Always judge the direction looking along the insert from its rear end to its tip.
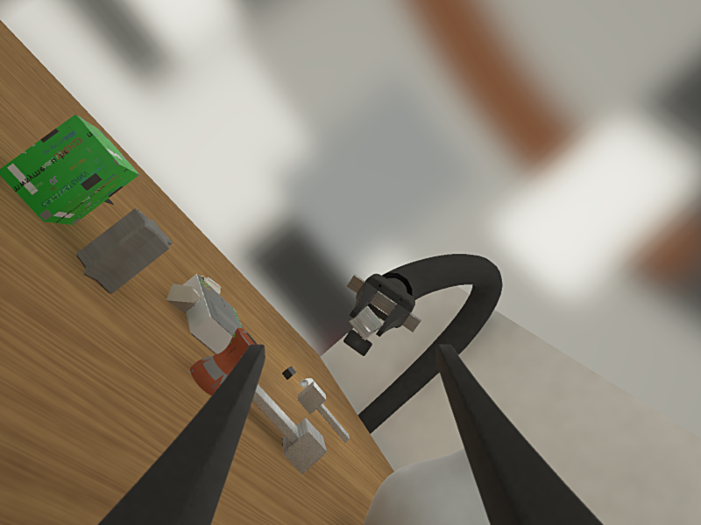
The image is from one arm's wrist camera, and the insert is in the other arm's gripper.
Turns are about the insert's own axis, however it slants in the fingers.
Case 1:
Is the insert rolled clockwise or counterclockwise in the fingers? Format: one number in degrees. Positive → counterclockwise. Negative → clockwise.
14
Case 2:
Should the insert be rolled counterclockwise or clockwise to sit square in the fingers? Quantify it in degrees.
clockwise, 14°
